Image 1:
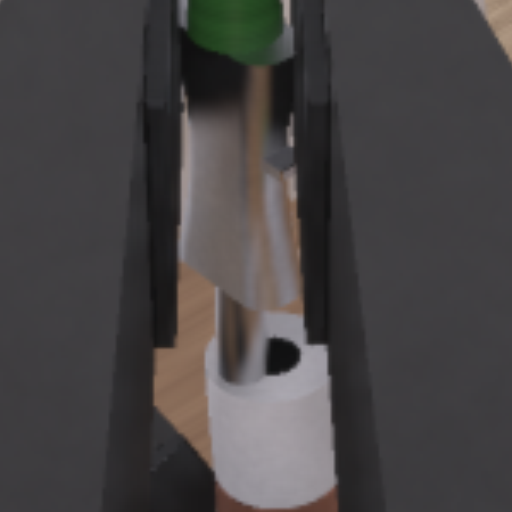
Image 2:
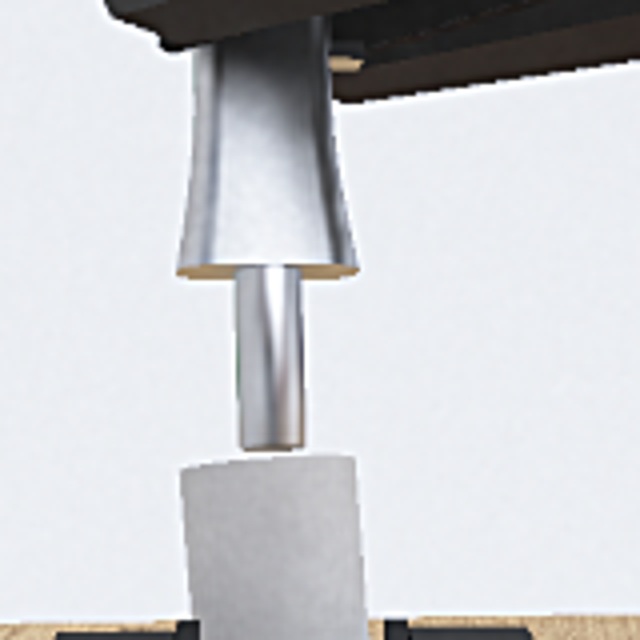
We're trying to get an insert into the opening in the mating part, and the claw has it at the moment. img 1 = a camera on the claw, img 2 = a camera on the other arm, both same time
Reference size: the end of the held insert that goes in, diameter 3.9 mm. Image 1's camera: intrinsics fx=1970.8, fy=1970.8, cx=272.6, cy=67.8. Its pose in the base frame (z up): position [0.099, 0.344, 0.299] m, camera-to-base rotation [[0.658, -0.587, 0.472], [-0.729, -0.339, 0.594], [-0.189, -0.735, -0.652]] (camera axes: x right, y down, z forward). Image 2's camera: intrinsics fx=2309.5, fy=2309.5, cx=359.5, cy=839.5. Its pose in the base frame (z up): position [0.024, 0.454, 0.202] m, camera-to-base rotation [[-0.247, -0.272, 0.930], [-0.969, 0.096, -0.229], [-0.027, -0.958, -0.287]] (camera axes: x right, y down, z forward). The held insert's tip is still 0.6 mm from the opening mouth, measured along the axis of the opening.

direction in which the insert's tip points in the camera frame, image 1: [0.01, 0.82, 0.57]
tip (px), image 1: (242, 368)
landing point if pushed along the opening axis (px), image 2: (273, 460)
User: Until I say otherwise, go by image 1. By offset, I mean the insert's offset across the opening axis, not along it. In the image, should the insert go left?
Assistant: No
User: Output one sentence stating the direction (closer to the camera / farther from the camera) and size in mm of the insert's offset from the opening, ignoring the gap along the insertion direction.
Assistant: The insert is 1.9 mm closer to the camera.
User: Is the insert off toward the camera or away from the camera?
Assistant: toward the camera
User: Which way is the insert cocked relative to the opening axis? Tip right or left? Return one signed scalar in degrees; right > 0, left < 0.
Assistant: -2
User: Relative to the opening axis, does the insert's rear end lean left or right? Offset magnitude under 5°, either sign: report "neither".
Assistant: neither
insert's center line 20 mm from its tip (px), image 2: (262, 92)
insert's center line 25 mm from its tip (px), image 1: (236, 98)
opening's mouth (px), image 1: (272, 356)
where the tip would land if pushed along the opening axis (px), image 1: (243, 374)
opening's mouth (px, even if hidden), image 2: (267, 464)
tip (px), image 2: (272, 449)
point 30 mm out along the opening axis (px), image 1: (250, 19)
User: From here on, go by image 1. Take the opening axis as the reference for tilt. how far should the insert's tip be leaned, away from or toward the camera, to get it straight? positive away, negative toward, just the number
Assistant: -2°
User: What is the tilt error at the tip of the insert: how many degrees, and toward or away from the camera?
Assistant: 2° away from the camera
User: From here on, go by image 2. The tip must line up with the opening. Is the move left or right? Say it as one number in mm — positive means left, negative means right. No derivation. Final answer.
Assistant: 0.4
